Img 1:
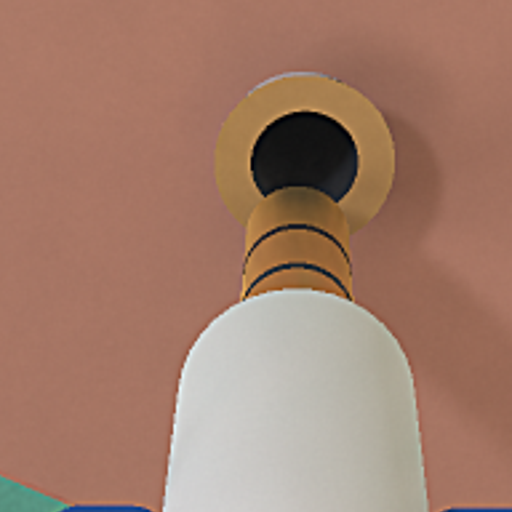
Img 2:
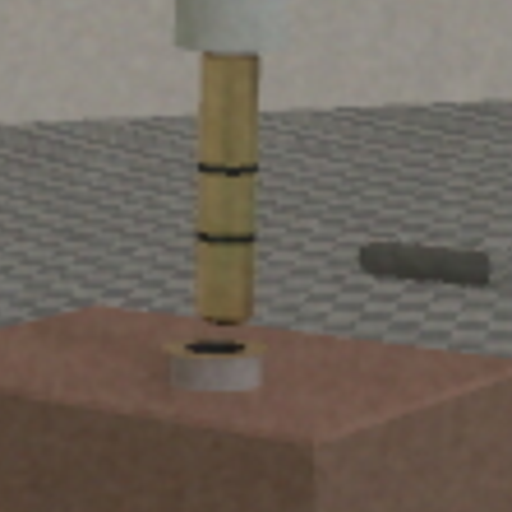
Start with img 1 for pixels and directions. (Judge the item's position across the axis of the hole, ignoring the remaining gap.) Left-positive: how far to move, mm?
-1 mm
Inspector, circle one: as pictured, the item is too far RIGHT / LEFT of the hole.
Left
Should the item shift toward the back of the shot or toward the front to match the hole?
Toward the front
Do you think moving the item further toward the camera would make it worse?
No
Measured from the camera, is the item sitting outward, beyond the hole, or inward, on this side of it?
Outward
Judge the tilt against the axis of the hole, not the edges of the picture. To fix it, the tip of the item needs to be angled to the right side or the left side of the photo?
It needs to be angled to the left side.
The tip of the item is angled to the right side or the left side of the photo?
It is angled to the right side.
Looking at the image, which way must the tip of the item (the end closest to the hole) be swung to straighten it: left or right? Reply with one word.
left
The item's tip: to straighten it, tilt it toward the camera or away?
Toward, by 3°.
